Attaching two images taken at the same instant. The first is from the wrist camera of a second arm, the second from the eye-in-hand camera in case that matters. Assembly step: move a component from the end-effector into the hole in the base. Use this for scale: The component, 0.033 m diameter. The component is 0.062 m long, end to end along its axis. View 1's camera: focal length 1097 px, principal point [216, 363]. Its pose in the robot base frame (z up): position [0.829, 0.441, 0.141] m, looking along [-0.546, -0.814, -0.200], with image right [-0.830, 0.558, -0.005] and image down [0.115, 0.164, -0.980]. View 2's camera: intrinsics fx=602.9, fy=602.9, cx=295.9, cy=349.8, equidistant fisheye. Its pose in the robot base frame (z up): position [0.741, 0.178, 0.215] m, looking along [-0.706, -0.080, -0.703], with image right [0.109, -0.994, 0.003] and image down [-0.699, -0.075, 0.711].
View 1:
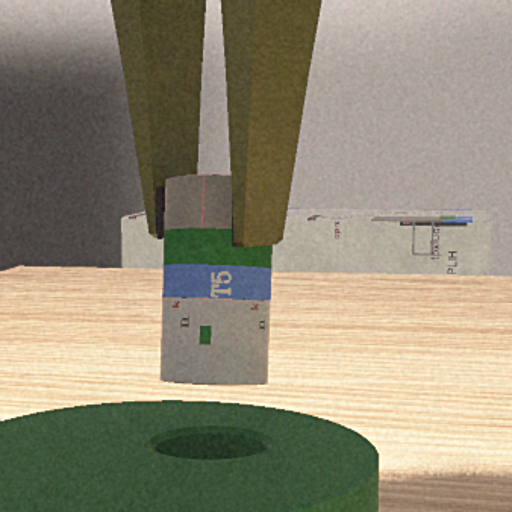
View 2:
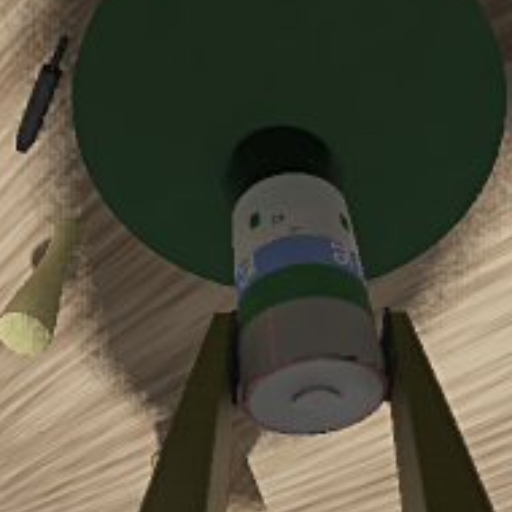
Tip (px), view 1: [213, 382]
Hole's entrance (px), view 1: [210, 441]
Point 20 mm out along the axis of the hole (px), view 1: [210, 377]
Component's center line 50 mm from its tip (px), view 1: [219, 217]
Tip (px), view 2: [290, 219]
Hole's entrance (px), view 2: [281, 178]
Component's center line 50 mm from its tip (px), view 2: [310, 359]
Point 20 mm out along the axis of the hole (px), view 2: [280, 212]
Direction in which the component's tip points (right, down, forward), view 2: [-0.10, -0.79, 0.60]
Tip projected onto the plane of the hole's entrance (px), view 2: [290, 188]
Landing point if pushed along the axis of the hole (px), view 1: [214, 437]
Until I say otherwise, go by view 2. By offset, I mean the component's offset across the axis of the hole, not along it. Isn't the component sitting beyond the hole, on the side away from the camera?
Yes
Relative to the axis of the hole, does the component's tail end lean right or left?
Right
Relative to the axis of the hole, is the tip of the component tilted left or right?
Left
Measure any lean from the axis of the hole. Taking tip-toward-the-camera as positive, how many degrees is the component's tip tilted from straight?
7 degrees
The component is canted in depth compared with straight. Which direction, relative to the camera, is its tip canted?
Toward the camera
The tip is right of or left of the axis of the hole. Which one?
Right
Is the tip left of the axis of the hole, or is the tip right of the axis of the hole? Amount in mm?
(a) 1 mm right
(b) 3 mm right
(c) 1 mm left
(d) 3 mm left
b
